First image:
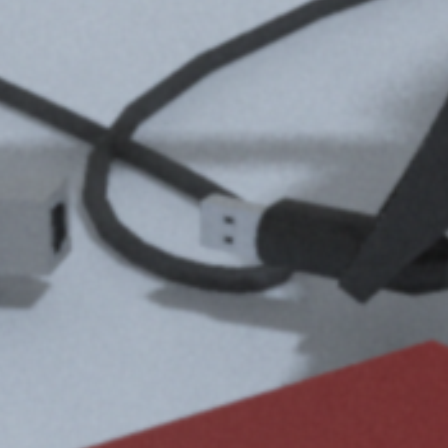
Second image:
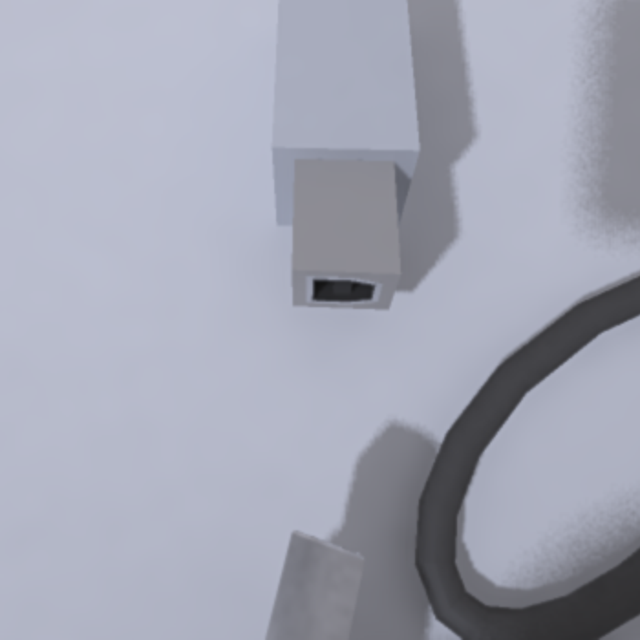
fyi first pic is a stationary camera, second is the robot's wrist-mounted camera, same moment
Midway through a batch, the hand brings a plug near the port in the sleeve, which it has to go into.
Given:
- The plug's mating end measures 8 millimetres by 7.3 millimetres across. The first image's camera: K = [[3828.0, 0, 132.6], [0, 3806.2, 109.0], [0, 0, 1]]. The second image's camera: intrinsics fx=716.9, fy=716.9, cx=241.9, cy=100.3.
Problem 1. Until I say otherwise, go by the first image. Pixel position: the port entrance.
(58, 226)
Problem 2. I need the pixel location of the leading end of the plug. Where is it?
(209, 217)
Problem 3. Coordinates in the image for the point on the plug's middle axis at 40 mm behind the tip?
(424, 261)
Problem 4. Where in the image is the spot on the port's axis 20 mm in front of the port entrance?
(172, 231)
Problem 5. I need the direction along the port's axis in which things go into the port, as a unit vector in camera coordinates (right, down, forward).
[-0.96, -0.03, 0.28]
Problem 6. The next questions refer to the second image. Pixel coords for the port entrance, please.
(343, 291)
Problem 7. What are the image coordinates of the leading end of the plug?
(327, 542)
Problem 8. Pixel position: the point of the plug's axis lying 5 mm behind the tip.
(314, 599)
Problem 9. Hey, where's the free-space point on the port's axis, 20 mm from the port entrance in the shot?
(345, 467)
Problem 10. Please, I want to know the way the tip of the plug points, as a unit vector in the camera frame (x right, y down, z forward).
[0.31, -0.83, 0.46]
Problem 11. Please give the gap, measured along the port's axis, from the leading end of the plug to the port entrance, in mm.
27.3 mm
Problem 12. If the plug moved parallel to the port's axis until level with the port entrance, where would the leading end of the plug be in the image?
(327, 280)
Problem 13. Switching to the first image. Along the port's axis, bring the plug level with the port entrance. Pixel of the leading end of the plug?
(53, 210)
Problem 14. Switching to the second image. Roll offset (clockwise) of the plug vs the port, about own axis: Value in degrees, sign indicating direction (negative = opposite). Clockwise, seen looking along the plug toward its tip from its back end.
0.0
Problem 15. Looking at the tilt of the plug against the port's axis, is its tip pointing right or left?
Right
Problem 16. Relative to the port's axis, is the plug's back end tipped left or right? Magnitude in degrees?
Left, 14.8°
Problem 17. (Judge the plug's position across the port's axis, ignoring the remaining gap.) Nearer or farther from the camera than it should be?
nearer
